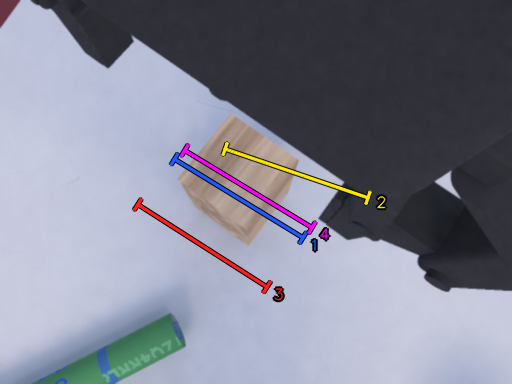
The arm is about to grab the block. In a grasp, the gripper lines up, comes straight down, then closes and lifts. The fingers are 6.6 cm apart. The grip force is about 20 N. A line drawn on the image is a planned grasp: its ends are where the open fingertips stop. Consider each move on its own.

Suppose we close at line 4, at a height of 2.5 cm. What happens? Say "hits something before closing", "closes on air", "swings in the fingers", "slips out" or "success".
success

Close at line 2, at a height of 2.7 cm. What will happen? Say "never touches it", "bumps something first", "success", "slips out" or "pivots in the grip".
bumps something first

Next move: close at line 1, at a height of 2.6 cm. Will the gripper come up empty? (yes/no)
no
